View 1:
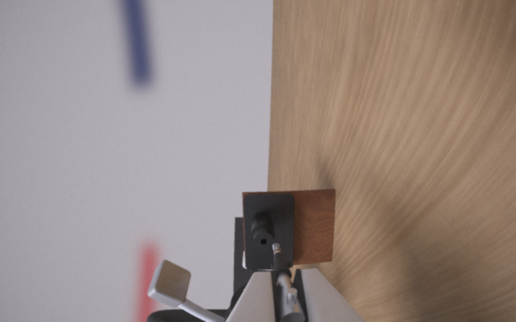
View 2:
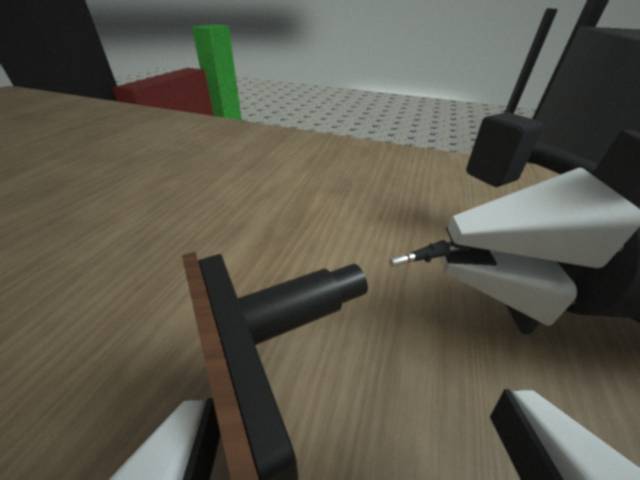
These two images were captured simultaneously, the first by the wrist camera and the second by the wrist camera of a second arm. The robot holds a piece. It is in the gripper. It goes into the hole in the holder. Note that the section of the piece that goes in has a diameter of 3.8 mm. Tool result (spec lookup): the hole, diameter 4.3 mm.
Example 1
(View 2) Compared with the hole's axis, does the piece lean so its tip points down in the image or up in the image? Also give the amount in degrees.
4 degrees up
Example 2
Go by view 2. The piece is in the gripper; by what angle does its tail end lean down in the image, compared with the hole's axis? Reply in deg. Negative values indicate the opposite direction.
4
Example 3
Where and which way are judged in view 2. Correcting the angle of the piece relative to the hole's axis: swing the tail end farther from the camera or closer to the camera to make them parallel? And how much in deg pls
2 degrees farther
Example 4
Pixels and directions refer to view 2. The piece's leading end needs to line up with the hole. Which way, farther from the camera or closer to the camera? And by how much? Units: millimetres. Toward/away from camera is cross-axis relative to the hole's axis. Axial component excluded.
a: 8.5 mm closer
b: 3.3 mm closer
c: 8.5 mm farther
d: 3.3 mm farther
a
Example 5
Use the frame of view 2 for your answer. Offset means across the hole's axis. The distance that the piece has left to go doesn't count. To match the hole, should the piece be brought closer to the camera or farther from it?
Closer
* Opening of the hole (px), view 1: [263, 241]
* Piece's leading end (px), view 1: [275, 245]
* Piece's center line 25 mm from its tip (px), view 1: [281, 270]
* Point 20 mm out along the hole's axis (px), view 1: [265, 254]
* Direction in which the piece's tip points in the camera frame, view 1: [-0.03, -0.11, 0.99]
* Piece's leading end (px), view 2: [391, 262]
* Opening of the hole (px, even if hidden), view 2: [358, 279]
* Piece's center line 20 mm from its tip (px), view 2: [427, 252]
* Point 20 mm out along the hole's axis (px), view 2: [398, 263]
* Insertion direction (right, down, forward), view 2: [-0.89, 0.27, -0.36]
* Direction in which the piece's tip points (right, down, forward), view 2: [-0.92, 0.21, -0.32]
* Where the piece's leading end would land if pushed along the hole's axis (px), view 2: [348, 278]
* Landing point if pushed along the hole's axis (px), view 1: [272, 232]
